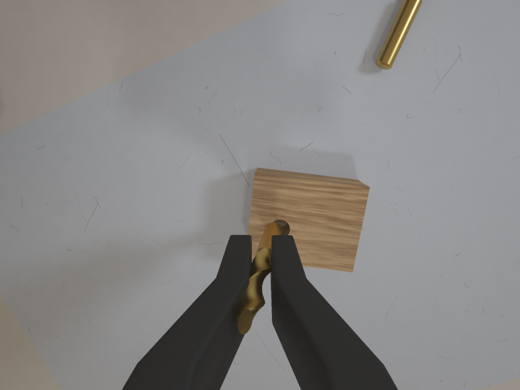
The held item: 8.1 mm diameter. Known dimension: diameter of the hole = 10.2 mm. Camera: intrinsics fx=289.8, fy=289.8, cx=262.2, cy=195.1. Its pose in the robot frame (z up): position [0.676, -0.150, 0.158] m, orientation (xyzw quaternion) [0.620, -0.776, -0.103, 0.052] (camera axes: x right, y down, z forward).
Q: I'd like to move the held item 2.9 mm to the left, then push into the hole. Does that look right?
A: No. That move goes the wrong way. Swing the held item's back end 6 deg to the right, pivoting on its leading end. Move the held item 2.9 mm to the right. Then slide it straight in.
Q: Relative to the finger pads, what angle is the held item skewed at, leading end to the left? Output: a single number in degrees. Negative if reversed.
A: -8
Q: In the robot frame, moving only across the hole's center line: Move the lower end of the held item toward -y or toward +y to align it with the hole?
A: -y
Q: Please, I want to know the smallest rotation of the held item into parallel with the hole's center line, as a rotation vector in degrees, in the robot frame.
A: [6, -1, 0]
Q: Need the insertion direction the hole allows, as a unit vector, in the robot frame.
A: [0.00, 0.00, -1.00]
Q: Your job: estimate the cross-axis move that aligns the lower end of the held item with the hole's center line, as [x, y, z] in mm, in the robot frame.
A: [-0.7, -2.8, 0.0]
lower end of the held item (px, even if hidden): (273, 229)
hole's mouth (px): (279, 229)
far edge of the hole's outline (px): (279, 238)
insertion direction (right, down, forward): [0.05, -0.22, 0.97]
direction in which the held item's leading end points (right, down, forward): [0.14, -0.24, 0.96]
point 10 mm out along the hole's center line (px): (279, 236)
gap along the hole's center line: 0.5 mm
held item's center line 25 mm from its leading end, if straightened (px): (273, 249)
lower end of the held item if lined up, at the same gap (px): (279, 229)
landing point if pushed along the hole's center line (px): (273, 229)
